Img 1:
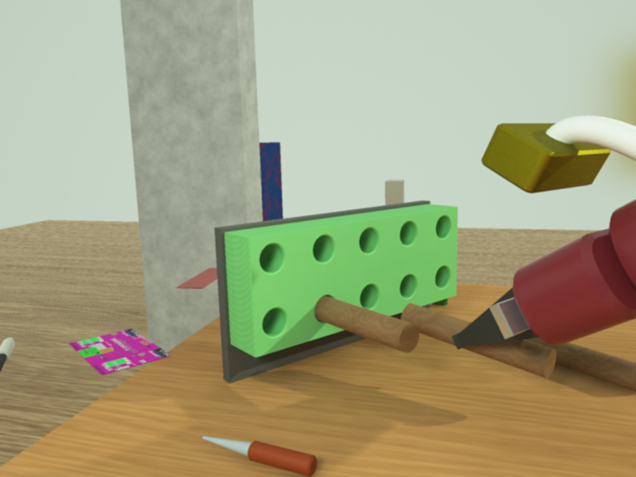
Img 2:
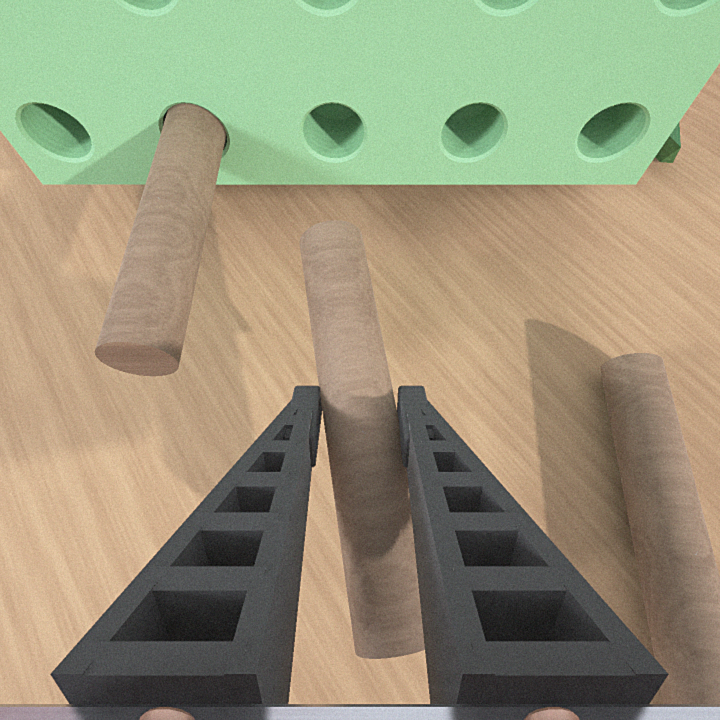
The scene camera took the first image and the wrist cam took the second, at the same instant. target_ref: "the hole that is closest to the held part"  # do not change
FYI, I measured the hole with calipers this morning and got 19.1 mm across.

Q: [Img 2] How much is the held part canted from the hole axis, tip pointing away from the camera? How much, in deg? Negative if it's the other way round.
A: -5
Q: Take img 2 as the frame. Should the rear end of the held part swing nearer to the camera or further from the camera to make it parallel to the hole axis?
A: Nearer
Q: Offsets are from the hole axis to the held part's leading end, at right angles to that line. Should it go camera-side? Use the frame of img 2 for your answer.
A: Yes.
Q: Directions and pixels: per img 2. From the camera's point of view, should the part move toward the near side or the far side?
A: Toward the near side.
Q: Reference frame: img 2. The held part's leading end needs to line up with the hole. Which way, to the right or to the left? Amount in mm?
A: 0 mm
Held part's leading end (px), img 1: (408, 315)
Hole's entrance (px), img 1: (370, 297)
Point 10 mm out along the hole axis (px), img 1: (379, 299)
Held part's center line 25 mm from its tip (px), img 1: (439, 326)
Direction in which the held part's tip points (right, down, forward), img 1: [-0.74, -0.20, 0.64]
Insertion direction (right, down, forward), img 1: [-0.62, -0.12, 0.77]
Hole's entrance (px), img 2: (333, 134)
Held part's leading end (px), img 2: (331, 240)
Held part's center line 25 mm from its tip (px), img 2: (344, 319)
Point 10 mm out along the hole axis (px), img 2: (332, 156)
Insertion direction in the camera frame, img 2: [0.00, -0.89, 0.46]
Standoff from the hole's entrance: 38 mm
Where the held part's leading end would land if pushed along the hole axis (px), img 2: (334, 148)
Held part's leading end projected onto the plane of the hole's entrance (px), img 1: (370, 303)
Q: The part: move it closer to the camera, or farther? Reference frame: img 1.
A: Closer
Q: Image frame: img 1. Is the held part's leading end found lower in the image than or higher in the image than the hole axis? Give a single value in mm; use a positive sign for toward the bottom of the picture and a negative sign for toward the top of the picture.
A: 5
